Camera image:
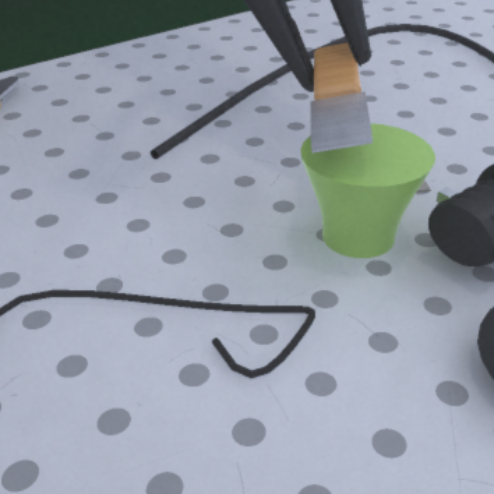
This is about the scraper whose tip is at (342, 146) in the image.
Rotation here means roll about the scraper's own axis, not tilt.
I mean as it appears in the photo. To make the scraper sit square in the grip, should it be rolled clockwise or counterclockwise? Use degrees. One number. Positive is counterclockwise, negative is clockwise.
19
